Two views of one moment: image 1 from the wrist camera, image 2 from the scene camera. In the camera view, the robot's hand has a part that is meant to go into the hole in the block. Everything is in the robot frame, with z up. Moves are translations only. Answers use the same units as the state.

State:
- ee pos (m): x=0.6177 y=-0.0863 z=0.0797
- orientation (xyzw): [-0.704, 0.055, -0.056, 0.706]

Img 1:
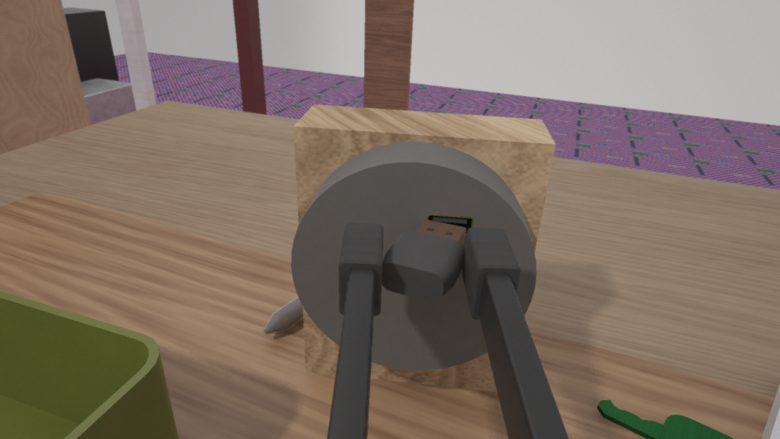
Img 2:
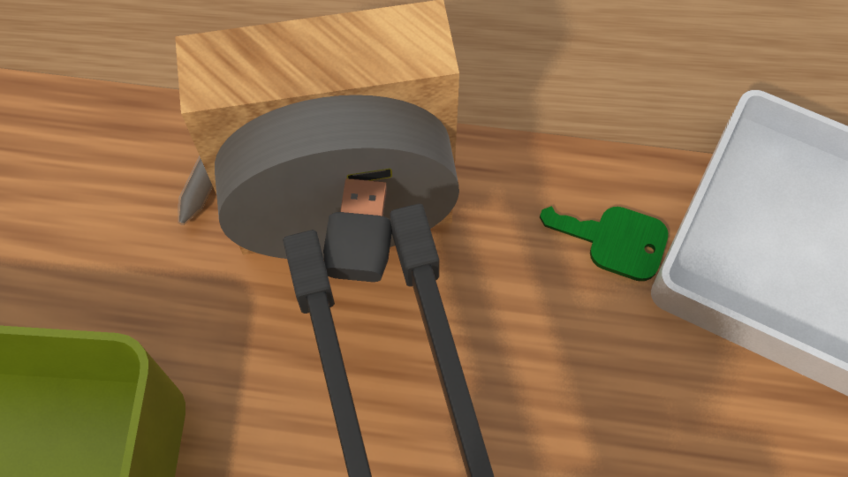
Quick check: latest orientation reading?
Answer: [-0.704, 0.055, -0.056, 0.706]
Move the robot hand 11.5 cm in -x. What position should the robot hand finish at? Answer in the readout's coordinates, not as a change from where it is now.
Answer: x=0.5027 y=-0.0863 z=0.0797
